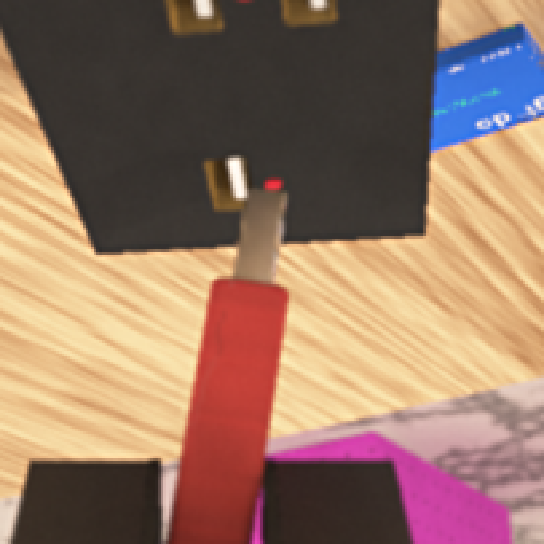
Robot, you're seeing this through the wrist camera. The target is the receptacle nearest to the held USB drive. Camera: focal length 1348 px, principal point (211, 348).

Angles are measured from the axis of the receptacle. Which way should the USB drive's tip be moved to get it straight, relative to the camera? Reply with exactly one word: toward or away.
away
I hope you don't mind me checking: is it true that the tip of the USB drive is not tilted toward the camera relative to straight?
No
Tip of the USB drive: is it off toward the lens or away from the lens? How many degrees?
Toward the lens, 2°
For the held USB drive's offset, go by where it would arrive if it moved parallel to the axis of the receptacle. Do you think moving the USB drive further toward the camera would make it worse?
Yes
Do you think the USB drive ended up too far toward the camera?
Yes
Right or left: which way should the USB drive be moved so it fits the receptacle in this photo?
left
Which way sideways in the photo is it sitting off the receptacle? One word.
right
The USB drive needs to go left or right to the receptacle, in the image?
Left
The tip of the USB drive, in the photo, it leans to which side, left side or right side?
right
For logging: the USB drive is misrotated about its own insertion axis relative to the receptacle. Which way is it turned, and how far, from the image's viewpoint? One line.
clockwise 7 degrees
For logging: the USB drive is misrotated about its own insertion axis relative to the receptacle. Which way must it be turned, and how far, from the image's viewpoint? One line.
counterclockwise 7 degrees
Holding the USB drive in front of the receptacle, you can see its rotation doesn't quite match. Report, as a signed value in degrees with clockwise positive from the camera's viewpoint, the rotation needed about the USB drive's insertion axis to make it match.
-7 degrees
